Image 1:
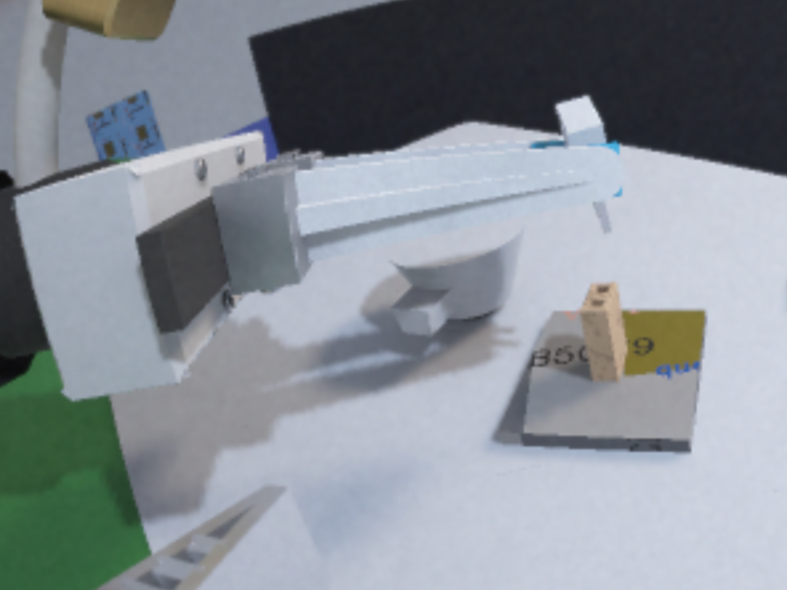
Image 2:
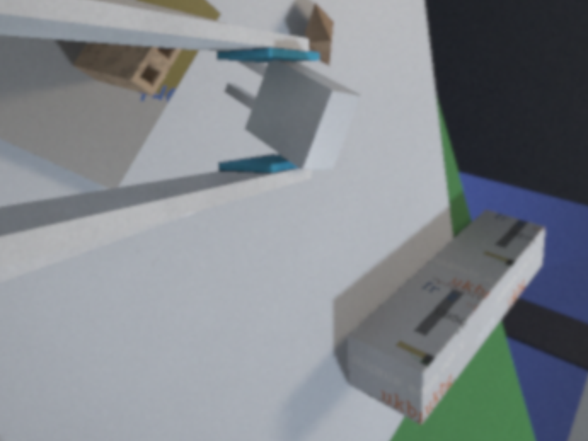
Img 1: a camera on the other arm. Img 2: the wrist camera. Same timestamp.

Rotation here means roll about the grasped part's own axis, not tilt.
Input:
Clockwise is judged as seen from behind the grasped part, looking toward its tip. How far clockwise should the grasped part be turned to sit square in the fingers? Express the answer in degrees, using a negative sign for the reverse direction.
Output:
-8.6
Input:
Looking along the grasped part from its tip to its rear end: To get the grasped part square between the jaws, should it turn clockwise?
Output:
Yes
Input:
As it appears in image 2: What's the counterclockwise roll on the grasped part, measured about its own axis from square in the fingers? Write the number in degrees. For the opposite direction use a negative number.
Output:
-8.6
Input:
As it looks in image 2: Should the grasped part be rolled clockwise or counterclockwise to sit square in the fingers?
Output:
Counterclockwise
